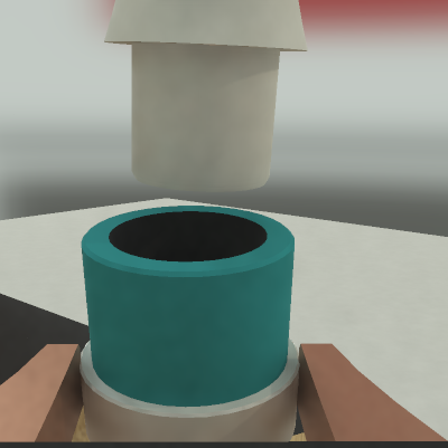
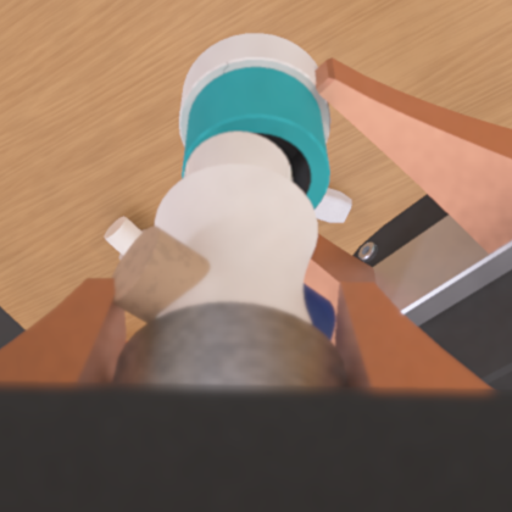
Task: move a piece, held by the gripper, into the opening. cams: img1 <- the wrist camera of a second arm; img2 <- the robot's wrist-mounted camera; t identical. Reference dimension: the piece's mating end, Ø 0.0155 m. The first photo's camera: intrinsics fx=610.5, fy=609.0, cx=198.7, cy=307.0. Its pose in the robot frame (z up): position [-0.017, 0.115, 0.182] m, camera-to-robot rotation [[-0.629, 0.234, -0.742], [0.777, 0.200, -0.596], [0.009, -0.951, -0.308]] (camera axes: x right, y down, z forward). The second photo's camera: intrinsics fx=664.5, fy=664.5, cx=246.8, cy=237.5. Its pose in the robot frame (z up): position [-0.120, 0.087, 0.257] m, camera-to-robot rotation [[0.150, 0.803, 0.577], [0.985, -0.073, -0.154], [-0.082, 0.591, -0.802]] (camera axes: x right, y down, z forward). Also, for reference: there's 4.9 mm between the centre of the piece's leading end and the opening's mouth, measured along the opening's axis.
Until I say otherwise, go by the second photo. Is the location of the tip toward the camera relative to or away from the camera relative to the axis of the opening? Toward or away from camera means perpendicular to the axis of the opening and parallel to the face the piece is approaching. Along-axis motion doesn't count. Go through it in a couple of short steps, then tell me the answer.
The second photo: tip at (238, 176), opening at (256, 179)
The first photo: tip at (200, 178), opening at (188, 233)
Let g be the gap along the axis, d the offset away from the second photo's camera, and s the offset to the right in the second photo
s ≈ -2.7 mm
In the second photo it looks -0.5 mm out along the axis: 0.6 g + 0.8 d + 0.02 s = -0.5
In the first photo it looks 6.1 mm out along the axis: 0.95 g - 0.21 d - 0.24 s = 6.1
Solving: g = 4.8 mm, d = -4.2 mm
Final answer: toward
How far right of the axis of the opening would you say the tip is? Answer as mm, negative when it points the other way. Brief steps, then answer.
Tip at (238, 176), opening at (256, 179)
Gap along the axis ≈ 4.9 mm
Pushed straight in, it lands at (238, 157)
Its miss has a component of 17.4 px left
Scale that way ≈ 6.51 px/mm
Offset = 17.4 / 6.51 = 2.7 mm
Final answer: -2.7
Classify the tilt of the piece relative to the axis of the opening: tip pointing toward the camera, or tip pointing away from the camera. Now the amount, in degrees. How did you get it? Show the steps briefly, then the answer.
If it were straight, the piece would be seen about 37° from end-on
It's seen about 32° from end-on
Its tail end leans 37 - 32 = 5° toward the camera, so its tip points away from the camera
Final answer: away, 5 degrees
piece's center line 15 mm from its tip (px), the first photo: (206, 34)
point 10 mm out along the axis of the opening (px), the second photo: (256, 221)
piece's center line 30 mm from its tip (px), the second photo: (233, 322)
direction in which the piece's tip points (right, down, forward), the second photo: [0.01, -0.61, 0.79]
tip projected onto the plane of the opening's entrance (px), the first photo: (200, 220)
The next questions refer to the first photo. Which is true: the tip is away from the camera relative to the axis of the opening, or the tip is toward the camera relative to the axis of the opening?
away
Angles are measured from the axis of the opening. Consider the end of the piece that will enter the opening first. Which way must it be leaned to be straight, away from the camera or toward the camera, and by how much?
Away from the camera, 3°
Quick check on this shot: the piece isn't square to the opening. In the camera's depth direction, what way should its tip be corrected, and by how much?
Away from the camera, 3°
